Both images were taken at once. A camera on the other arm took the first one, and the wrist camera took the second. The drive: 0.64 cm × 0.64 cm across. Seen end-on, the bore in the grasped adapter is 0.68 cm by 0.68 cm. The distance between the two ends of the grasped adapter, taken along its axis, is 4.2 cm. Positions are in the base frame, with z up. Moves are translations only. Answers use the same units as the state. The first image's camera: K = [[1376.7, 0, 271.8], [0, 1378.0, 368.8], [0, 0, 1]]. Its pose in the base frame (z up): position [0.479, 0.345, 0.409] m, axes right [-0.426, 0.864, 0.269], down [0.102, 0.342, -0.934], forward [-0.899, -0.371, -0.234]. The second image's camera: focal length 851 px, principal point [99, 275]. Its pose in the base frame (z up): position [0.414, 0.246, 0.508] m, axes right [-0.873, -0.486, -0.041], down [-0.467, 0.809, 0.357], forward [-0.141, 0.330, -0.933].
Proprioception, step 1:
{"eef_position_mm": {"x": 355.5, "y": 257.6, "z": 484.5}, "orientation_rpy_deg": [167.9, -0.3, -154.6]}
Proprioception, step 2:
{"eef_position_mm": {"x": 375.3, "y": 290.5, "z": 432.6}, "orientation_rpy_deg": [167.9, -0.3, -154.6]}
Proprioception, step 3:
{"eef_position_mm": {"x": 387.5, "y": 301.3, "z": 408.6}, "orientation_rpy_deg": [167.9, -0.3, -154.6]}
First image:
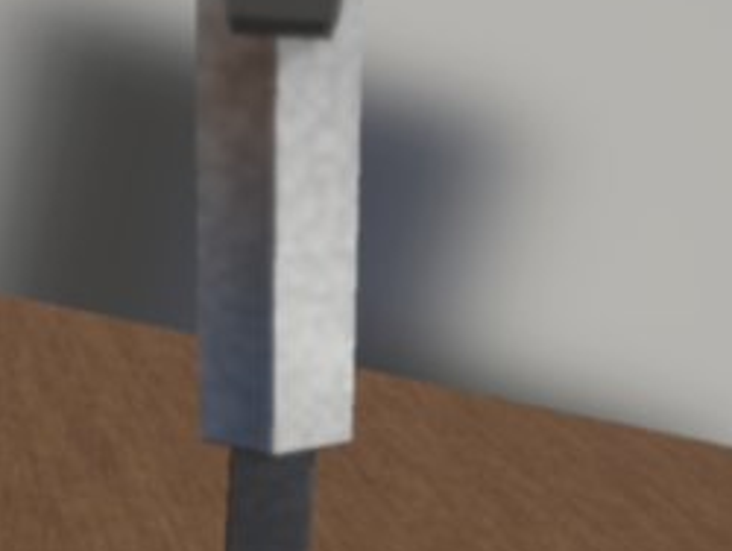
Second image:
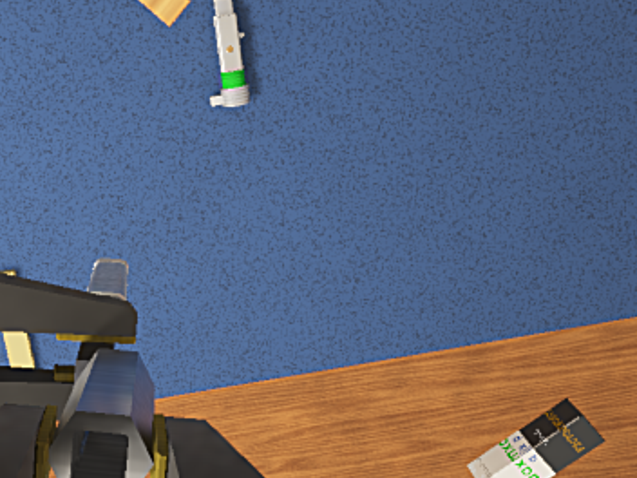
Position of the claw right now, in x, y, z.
{"x": 387.5, "y": 301.3, "z": 408.6}

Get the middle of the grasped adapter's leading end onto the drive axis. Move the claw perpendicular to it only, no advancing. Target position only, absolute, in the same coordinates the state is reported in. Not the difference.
{"x": 391.2, "y": 302.9, "z": 408.5}

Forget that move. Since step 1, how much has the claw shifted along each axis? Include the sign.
{"x": 32.0, "y": 43.7, "z": -75.9}

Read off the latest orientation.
[167.9, -0.3, -154.6]
